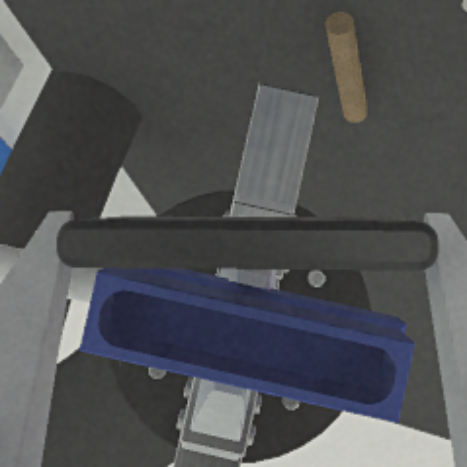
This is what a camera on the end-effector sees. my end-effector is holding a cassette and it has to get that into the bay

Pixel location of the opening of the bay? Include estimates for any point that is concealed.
(246, 347)
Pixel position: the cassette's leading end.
(254, 235)
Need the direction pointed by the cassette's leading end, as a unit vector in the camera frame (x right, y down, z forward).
[0.05, 0.07, 1.00]
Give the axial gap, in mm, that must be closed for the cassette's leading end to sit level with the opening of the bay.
Can't tell exactly when looking along the axis: about 2 to 22 mm. A side view would settle it.
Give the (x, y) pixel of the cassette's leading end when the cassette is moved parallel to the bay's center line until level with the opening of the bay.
(253, 233)
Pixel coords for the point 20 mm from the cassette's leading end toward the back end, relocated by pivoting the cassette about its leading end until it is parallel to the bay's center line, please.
(254, 239)
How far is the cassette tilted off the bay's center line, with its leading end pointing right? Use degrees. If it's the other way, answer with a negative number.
1.9
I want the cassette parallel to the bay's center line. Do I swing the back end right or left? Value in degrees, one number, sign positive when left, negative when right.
-1.9
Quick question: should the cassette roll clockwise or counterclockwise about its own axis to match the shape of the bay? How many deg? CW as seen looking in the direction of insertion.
12.3 degrees clockwise
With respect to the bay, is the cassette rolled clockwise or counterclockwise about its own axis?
Counterclockwise
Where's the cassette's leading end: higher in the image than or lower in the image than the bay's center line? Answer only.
Higher
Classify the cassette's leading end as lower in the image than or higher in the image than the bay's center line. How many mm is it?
23.0 mm higher
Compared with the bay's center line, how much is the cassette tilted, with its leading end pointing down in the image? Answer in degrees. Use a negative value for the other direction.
0.4
